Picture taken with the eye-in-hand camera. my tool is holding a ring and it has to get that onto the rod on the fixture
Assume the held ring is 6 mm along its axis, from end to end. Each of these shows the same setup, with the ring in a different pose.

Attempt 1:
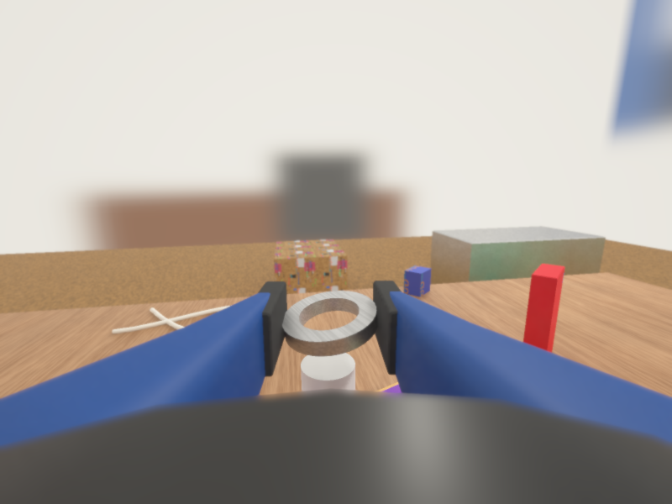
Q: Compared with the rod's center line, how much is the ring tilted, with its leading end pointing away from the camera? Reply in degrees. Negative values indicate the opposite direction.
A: 6.5
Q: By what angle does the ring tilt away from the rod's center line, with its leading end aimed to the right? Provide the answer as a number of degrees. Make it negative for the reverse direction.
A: 7.4
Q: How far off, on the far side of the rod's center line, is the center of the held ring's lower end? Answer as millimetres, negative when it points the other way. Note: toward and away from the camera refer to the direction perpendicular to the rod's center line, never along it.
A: -5
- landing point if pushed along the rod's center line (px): (332, 370)

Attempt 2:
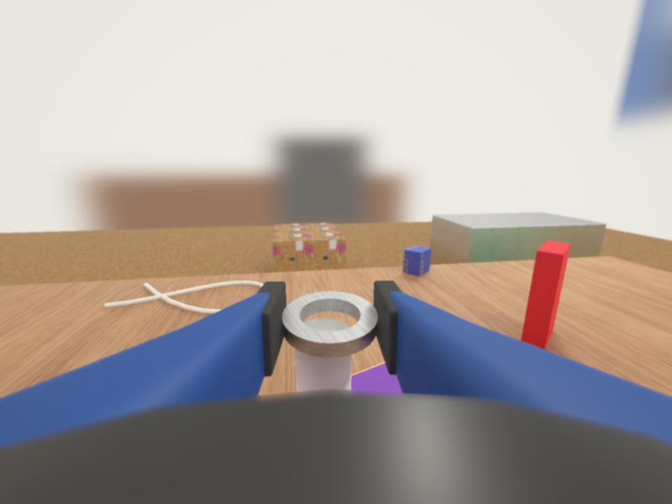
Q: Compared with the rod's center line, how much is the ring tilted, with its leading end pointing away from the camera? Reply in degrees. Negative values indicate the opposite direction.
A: 5.3
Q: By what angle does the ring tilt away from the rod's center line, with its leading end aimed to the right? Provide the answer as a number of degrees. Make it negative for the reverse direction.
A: -0.1
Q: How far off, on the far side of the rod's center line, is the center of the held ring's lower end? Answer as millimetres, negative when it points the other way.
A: -1
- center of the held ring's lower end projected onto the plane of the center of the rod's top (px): (330, 332)

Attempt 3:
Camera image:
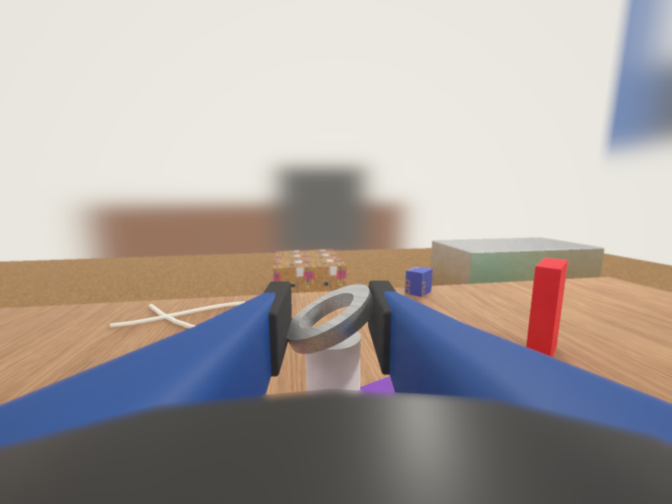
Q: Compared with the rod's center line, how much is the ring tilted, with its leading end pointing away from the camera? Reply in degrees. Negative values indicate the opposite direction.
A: 1.5
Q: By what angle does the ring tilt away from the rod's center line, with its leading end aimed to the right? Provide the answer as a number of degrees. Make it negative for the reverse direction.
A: 27.0
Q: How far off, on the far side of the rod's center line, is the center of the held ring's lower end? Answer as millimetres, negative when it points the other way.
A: -6
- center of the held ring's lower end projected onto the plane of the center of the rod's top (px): (333, 342)

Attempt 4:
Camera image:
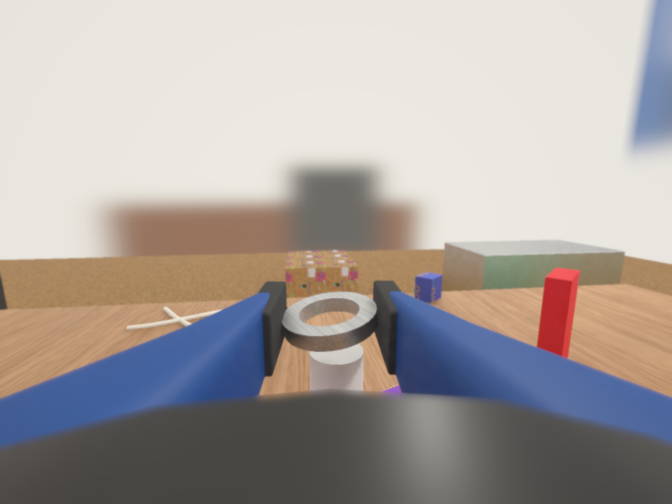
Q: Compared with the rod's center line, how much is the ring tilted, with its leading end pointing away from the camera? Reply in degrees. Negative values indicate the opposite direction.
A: 4.8
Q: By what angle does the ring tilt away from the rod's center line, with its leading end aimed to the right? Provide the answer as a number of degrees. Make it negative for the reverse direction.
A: 6.7
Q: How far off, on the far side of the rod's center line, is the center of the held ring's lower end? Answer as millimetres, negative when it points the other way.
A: -7
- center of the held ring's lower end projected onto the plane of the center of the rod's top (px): (331, 360)

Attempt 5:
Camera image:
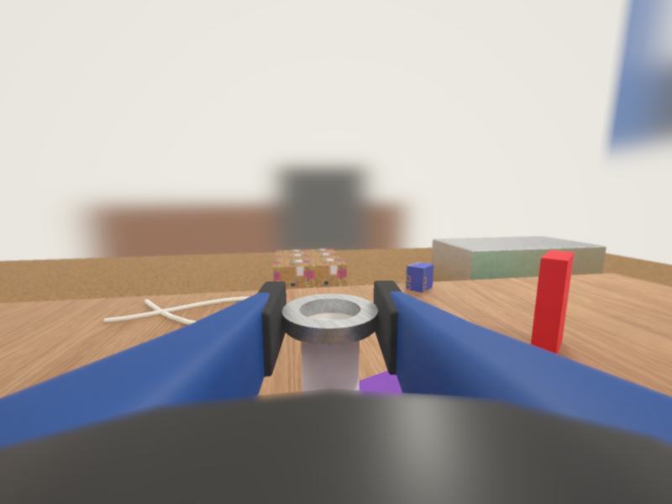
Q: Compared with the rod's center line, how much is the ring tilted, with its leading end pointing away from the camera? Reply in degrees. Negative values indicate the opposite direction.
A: 0.0
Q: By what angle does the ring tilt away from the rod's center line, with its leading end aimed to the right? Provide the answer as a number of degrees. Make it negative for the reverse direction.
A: 0.0
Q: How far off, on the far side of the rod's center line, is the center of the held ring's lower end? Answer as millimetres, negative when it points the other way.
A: 0
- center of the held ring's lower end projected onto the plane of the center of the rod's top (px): (330, 324)

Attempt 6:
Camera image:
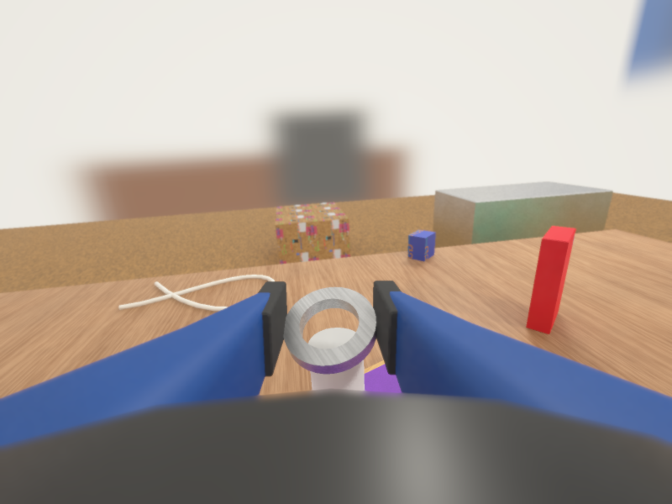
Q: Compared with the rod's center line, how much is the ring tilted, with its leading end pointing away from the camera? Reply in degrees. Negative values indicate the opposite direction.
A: 20.9
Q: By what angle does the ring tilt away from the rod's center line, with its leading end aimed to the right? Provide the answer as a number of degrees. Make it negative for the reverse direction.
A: 6.8
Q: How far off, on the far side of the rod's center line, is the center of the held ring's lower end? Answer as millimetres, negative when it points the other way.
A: -1
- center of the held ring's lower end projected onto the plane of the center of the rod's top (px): (332, 345)

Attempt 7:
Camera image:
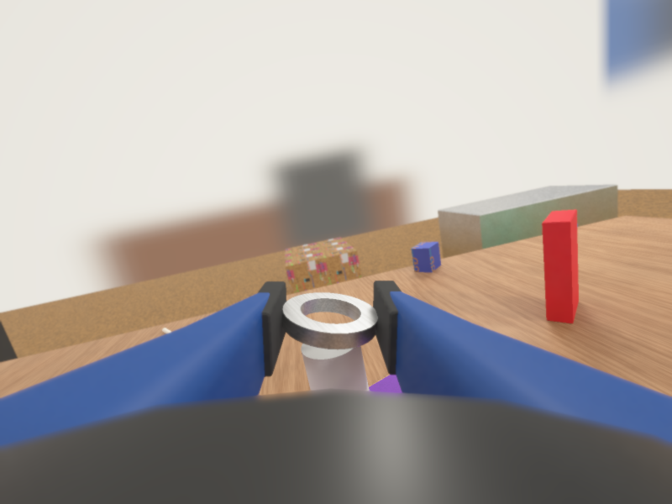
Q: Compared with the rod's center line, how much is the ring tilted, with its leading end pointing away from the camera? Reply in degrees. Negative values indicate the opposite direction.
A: 2.5
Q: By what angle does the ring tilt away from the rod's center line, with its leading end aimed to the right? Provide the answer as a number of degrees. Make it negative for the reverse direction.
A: -16.1
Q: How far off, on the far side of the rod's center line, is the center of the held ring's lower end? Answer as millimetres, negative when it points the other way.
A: 2
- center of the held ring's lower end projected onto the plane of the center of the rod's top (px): (332, 339)

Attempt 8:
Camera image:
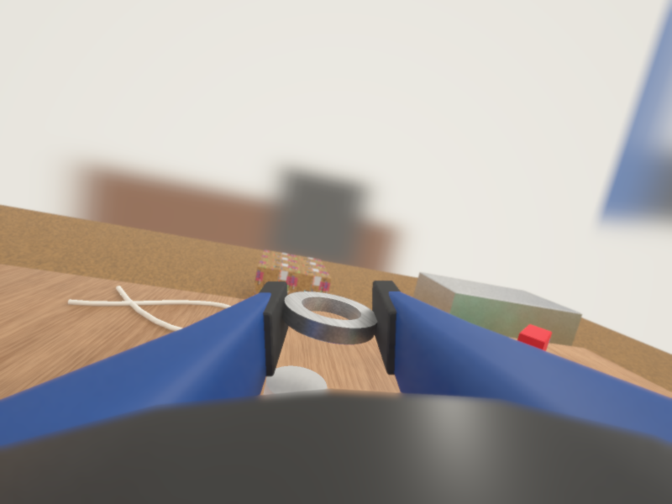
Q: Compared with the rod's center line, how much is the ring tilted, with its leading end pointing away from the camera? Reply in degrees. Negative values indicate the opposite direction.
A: -0.4
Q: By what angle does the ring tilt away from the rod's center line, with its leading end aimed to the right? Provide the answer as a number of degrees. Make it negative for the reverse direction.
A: -0.6
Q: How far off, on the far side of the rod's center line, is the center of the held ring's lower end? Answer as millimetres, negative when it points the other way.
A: 7
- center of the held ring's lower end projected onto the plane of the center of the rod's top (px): (317, 374)
